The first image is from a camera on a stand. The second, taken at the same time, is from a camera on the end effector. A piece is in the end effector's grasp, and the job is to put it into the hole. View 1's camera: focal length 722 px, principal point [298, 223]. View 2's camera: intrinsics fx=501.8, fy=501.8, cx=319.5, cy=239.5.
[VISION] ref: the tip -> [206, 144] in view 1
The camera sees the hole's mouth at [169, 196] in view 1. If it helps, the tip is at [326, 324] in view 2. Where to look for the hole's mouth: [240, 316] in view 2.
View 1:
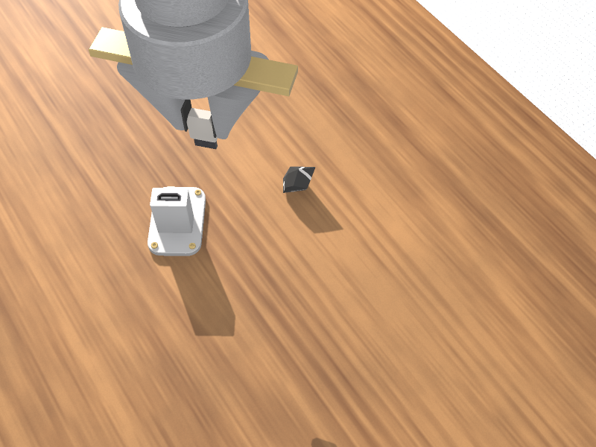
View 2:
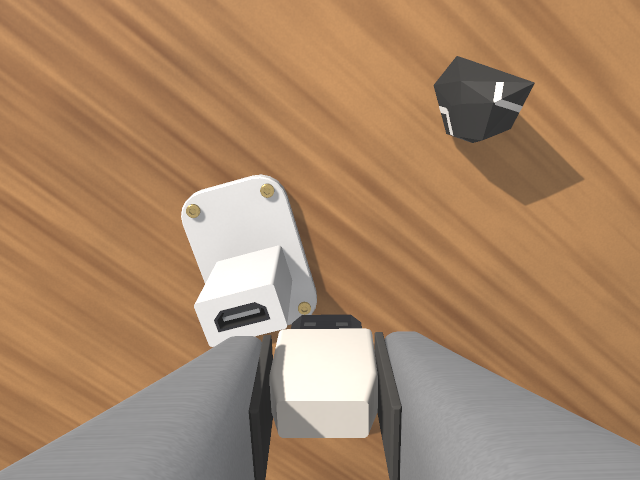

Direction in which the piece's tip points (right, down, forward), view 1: [0.03, 0.54, 0.84]
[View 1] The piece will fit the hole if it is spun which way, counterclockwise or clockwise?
counterclockwise
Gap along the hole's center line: 41.0 mm
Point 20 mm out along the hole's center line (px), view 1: [164, 179]
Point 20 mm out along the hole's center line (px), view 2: [229, 352]
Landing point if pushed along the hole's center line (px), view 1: [212, 183]
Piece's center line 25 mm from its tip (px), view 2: [323, 401]
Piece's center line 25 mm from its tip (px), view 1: [201, 118]
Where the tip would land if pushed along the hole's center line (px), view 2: [323, 254]
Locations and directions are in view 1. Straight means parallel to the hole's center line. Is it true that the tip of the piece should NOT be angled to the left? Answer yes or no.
no
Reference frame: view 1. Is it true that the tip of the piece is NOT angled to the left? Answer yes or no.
yes
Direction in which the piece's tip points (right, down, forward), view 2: [0.03, -0.32, 0.95]
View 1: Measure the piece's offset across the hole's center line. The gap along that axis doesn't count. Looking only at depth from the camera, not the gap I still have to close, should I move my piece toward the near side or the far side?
Toward the near side.
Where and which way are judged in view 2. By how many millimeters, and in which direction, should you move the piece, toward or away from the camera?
23.0 mm away from the camera
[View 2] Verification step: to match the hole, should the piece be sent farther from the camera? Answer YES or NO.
YES
